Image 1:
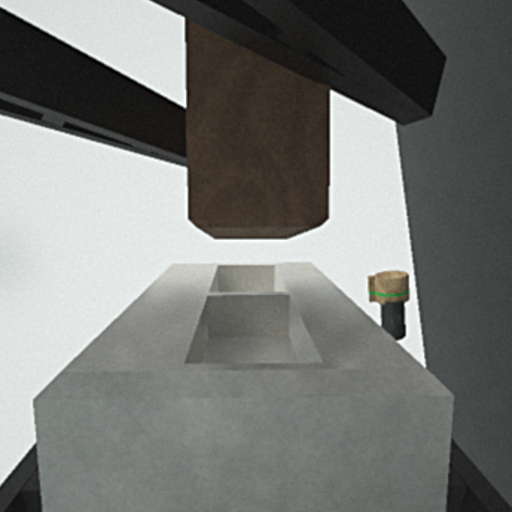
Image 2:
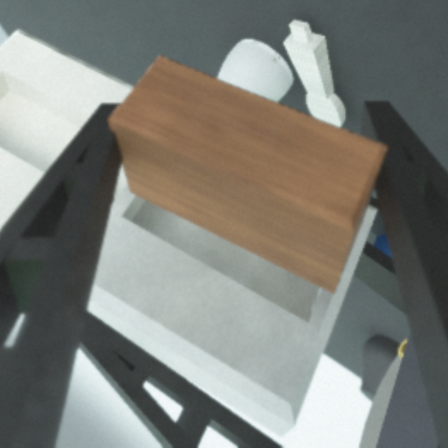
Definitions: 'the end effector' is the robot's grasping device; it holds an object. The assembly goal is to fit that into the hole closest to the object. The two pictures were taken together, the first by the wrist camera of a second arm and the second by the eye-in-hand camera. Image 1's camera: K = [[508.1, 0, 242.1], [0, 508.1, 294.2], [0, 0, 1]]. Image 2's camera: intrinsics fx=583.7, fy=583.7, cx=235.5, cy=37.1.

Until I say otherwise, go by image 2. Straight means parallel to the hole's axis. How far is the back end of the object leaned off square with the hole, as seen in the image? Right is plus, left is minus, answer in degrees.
-6°
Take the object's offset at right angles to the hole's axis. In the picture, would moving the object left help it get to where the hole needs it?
Yes
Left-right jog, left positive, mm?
1.6 mm
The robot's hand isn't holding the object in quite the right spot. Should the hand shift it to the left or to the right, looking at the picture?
It should shift it to the left.
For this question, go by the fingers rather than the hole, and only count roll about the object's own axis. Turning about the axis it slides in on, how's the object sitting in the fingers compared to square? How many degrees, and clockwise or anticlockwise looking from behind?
27 degrees clockwise
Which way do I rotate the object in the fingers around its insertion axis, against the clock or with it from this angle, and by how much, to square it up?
Against the clock, 27°
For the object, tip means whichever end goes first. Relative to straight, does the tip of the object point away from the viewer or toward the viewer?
toward
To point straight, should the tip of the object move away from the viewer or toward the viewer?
away
